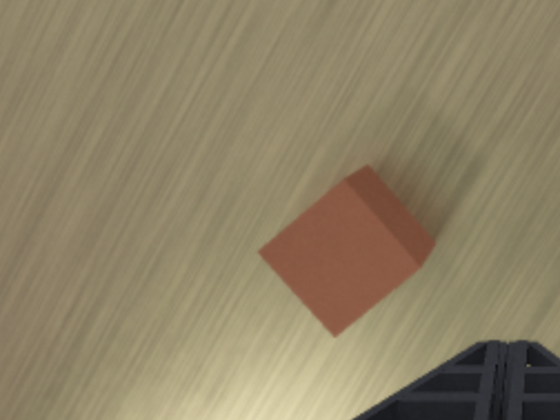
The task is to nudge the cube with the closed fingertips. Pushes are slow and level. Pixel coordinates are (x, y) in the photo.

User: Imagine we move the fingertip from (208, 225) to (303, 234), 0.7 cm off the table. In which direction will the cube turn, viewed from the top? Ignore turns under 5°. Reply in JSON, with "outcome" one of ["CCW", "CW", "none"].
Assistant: {"outcome": "none"}
